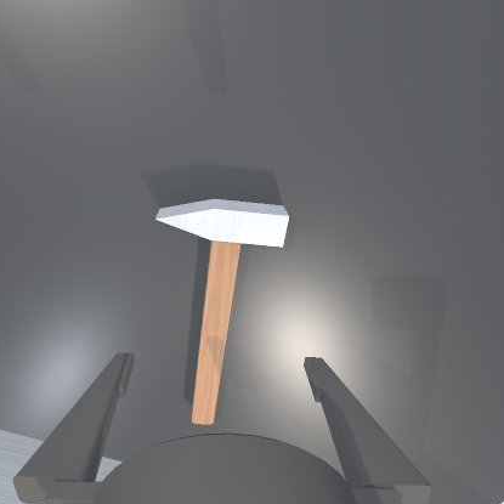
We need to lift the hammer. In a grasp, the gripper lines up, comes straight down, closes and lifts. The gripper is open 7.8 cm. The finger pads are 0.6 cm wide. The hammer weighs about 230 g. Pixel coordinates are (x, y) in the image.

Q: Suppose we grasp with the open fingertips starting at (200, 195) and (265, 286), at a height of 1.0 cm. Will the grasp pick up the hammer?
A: Yes.
